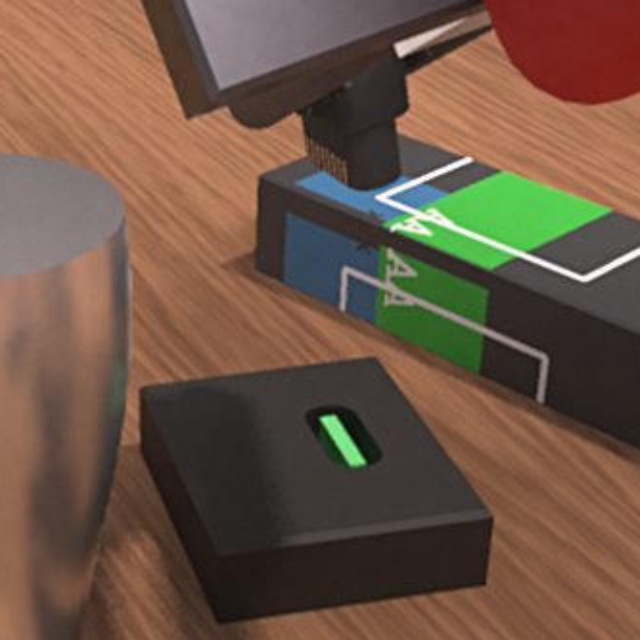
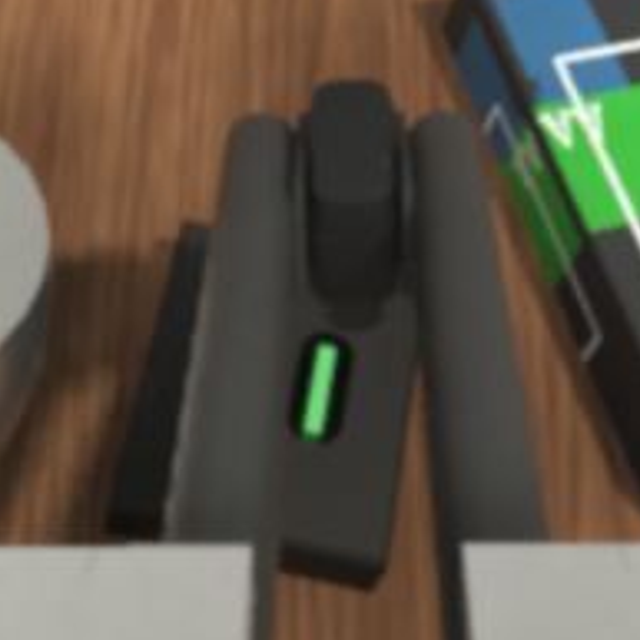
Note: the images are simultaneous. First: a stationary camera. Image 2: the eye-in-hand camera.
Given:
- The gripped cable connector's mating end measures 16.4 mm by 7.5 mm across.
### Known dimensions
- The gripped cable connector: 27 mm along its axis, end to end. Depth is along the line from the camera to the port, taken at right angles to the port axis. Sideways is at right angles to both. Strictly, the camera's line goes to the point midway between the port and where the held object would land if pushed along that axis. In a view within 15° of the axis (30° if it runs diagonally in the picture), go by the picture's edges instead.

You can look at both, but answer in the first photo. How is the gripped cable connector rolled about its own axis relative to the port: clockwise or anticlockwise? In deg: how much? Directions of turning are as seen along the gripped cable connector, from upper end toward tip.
Anticlockwise, 9.6°
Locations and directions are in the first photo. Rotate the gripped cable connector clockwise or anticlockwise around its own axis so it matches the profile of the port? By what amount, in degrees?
Clockwise, 9.6°
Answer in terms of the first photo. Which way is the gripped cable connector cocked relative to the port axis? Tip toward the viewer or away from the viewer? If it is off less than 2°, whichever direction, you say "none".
Away
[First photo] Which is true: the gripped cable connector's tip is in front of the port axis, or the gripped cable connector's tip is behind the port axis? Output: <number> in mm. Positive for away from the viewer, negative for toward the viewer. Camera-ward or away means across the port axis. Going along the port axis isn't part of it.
-5
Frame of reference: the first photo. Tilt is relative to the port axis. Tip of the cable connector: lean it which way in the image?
Left
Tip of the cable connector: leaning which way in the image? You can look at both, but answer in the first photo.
Right
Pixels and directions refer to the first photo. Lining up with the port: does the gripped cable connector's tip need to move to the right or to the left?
Right
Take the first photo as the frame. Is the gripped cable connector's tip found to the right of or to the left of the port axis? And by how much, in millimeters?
Left, 1 mm
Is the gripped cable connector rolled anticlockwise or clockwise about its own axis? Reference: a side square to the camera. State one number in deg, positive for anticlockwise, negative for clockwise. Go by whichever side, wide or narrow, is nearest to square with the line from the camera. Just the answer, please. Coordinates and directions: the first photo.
25.9
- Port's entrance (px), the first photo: [342, 435]
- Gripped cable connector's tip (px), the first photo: [353, 166]
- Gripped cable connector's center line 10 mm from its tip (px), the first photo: [344, 96]
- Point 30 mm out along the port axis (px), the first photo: [354, 249]
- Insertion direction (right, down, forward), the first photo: [0.04, 0.87, 0.50]
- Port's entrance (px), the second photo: [321, 386]
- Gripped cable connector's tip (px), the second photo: [353, 268]
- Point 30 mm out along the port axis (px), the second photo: [358, 294]
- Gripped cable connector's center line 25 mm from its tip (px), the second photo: [352, 152]
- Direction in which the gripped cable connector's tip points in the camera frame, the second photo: [0.02, 0.61, 0.79]
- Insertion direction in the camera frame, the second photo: [-0.16, 0.57, 0.81]
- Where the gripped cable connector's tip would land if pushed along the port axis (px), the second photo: [298, 411]
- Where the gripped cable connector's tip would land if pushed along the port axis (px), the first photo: [336, 453]
